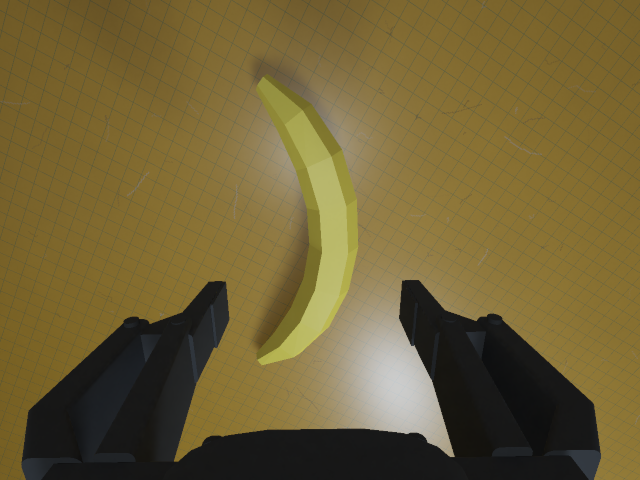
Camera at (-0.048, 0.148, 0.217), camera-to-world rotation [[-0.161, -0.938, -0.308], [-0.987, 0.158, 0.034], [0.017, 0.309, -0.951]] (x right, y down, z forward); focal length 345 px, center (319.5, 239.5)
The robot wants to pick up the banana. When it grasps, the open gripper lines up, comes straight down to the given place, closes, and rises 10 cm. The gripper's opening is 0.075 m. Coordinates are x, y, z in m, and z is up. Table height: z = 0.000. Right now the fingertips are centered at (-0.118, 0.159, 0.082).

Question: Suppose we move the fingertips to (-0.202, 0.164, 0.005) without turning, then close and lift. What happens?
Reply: A finger hits the banana on the way in.

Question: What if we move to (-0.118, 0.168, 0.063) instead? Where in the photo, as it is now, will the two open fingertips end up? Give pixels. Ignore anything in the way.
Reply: (220, 284) and (374, 283)

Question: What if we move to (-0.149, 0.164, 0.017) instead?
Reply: (256, 297) and (373, 296)

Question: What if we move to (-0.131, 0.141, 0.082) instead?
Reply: (276, 320) and (444, 319)

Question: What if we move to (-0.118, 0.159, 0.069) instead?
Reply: (234, 288) and (394, 287)
